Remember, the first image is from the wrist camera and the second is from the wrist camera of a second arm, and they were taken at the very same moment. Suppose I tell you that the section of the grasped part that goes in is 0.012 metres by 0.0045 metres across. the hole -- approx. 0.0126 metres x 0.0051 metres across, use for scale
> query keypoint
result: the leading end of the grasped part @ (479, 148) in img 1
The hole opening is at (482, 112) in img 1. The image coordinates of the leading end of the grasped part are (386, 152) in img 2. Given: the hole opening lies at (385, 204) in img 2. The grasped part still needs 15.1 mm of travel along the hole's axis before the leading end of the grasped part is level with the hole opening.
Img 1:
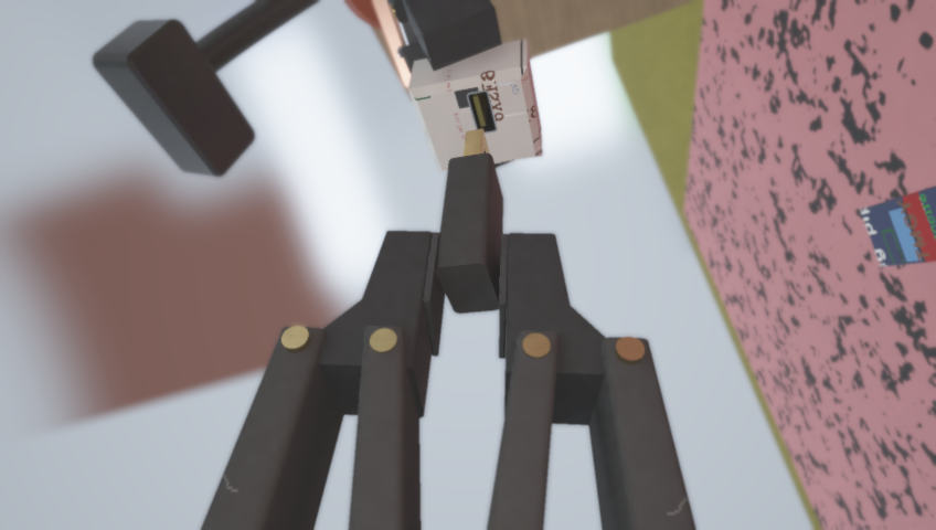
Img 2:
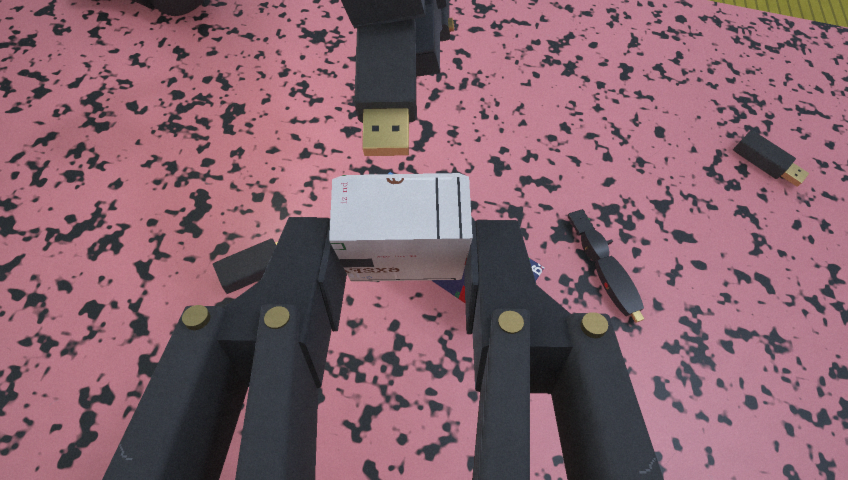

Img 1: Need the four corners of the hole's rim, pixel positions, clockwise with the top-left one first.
(467, 94), (486, 91), (496, 130), (478, 133)

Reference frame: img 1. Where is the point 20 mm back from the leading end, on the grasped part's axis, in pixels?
(475, 203)

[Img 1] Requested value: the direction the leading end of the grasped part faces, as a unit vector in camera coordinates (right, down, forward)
[0.06, -0.77, 0.64]

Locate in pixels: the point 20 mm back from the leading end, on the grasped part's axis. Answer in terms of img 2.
(386, 88)

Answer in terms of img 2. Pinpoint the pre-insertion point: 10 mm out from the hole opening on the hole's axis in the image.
(385, 169)

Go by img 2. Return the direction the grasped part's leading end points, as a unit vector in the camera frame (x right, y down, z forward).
[0.02, 0.94, -0.34]

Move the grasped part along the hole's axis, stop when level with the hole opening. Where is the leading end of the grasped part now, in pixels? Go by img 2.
(385, 204)

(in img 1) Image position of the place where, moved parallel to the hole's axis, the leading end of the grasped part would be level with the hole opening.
(482, 113)

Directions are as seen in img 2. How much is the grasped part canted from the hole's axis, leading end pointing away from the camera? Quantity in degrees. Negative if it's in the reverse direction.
0

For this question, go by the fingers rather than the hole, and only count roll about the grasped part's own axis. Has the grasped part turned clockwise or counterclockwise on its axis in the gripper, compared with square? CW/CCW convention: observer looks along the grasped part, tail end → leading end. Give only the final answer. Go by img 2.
counterclockwise

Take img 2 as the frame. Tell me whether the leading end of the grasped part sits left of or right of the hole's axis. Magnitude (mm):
0 mm
